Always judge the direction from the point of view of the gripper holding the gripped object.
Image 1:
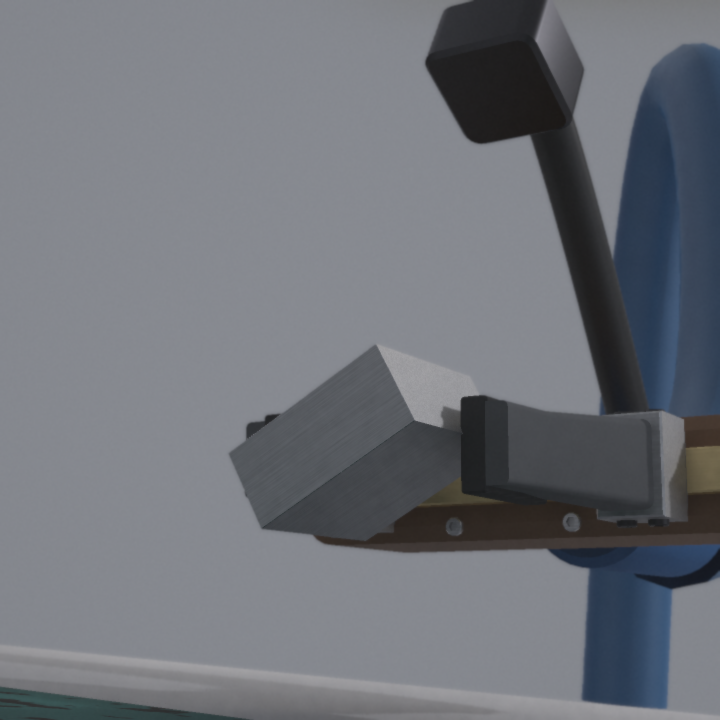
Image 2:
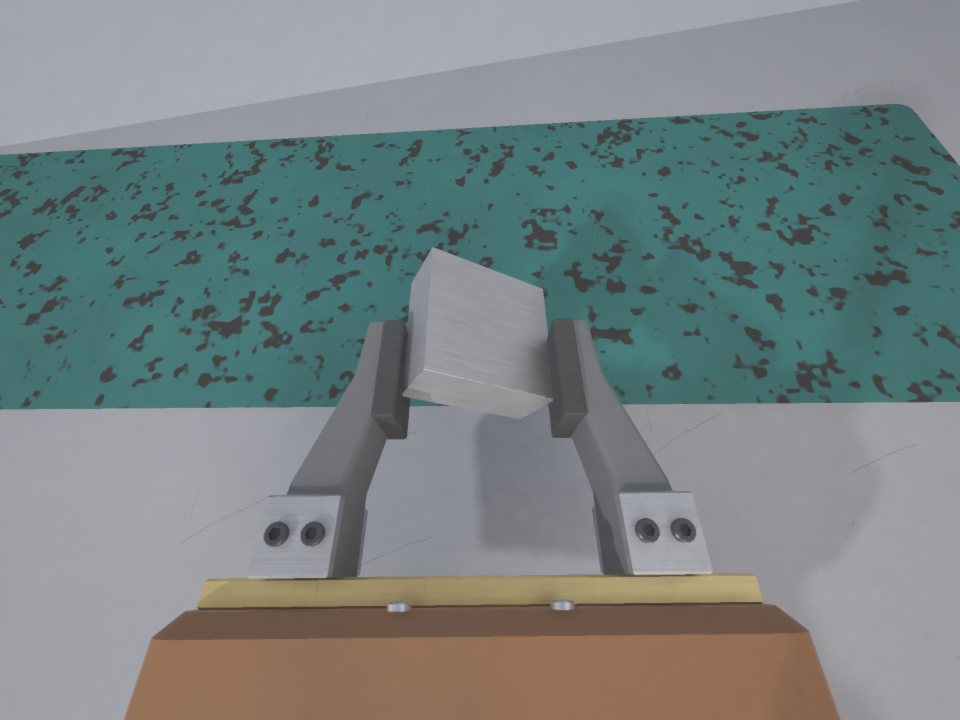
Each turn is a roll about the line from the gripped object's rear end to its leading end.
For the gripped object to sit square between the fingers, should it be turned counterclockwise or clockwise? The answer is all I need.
counterclockwise
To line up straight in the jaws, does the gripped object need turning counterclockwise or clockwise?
counterclockwise
